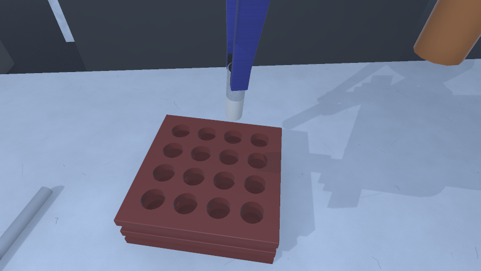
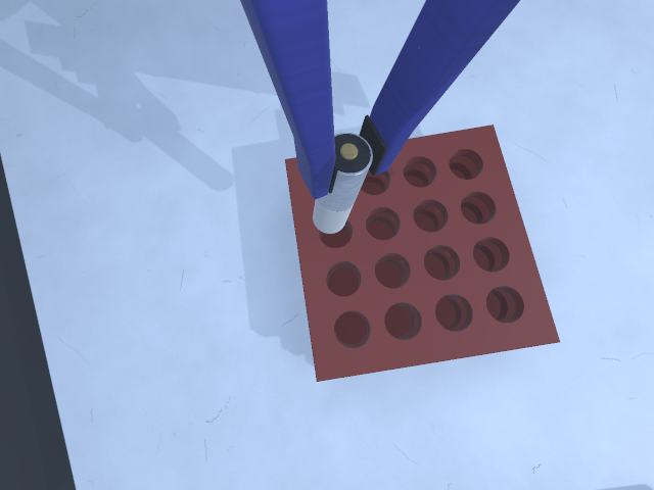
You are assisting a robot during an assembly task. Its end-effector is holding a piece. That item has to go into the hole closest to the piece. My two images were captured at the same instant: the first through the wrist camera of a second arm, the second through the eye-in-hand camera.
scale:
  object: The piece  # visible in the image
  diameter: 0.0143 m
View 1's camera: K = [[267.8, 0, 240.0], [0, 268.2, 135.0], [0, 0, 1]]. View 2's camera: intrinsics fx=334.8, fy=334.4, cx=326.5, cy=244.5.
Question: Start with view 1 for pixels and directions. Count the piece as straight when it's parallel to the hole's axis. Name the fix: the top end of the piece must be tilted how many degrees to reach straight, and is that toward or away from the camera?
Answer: 9.3 degrees away from the camera
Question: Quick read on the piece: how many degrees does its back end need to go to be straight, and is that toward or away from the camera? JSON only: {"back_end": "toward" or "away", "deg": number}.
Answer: {"back_end": "away", "deg": 9.3}
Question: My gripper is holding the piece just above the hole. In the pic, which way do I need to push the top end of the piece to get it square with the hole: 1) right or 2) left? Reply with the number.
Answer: 2
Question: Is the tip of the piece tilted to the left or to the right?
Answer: The tip is tilted to the left.
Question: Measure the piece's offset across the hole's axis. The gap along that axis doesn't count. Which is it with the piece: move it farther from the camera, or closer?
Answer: Move it closer to the camera, 2 mm.
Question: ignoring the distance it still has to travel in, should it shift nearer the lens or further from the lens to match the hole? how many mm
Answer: nearer the lens, 2 mm
